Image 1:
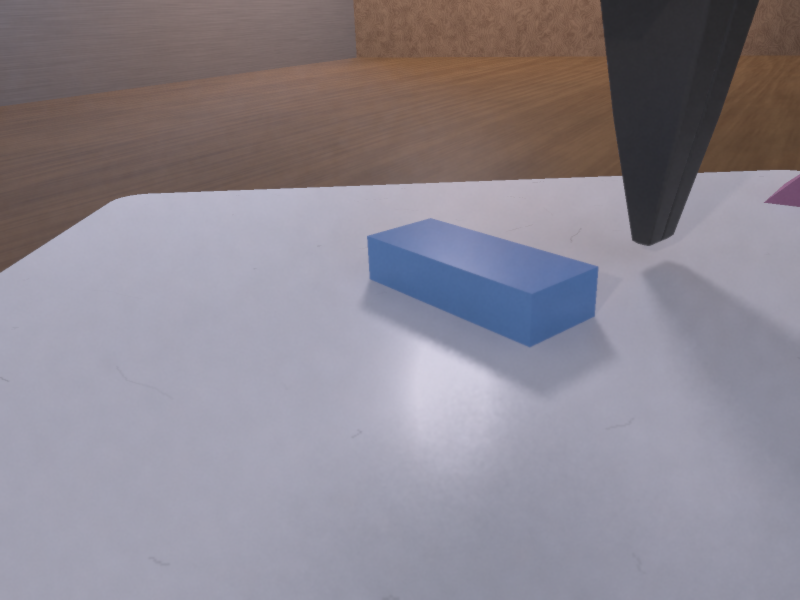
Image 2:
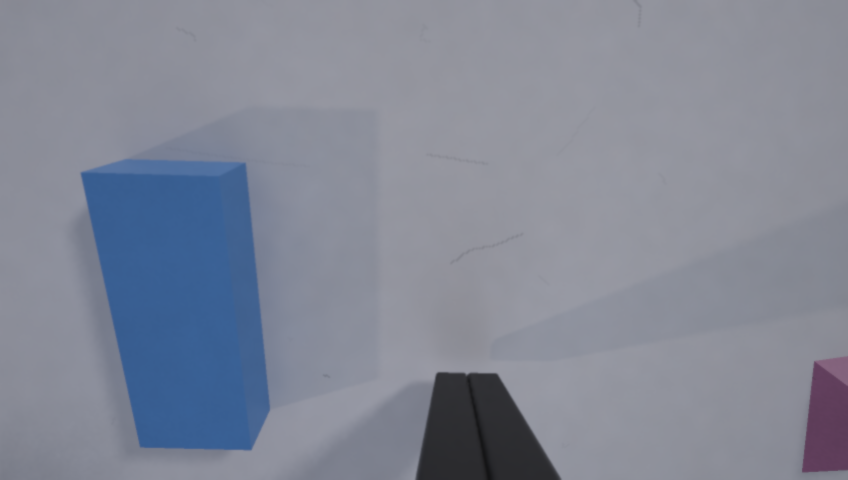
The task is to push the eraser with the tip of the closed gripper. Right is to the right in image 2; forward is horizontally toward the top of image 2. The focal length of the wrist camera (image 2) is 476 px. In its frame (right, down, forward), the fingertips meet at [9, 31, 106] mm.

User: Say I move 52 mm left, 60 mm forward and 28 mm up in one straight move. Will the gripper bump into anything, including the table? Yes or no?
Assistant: No

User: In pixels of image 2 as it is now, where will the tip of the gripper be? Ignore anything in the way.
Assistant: [82, 115]
